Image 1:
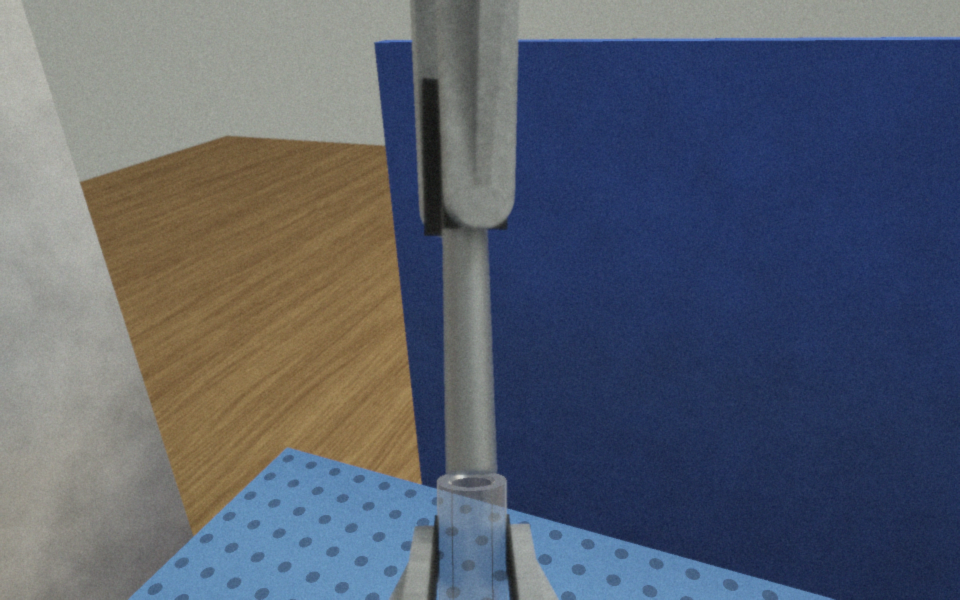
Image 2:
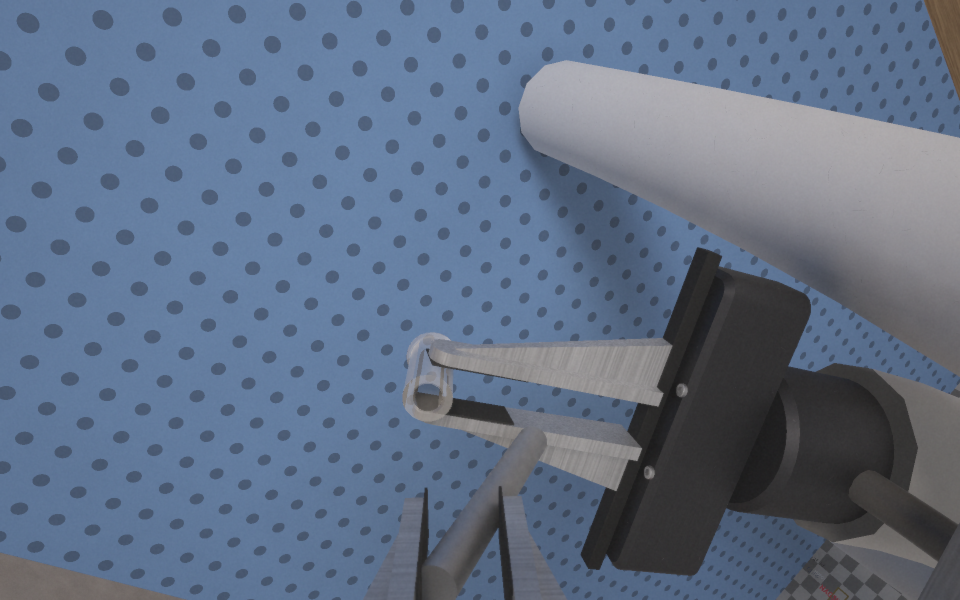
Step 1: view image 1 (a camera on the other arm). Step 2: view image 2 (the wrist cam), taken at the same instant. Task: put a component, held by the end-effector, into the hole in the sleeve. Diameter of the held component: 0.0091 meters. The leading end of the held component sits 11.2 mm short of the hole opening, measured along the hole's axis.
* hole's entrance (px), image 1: (471, 480)
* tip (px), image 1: (471, 472)
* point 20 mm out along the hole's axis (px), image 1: (470, 393)
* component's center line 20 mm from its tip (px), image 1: (468, 363)
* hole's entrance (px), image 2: (427, 398)
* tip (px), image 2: (532, 440)
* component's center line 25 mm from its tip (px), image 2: (509, 474)
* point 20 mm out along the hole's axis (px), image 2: (424, 426)
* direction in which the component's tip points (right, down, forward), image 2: [0.32, -0.17, 0.93]
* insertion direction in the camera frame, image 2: [-0.03, -0.27, 0.96]
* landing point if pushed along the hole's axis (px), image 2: (528, 424)
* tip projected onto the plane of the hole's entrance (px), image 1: (472, 534)

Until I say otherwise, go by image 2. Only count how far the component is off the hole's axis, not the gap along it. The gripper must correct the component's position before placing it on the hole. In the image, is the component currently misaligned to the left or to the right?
To the right

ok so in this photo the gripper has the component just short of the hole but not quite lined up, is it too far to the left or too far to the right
too far to the right

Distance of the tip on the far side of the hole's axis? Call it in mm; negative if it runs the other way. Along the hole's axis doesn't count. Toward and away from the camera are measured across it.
11.3

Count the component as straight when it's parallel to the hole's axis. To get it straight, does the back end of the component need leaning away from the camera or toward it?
Away from the camera

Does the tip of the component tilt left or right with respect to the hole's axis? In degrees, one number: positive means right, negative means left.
20

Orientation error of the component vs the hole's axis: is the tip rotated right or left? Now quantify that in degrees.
20° right
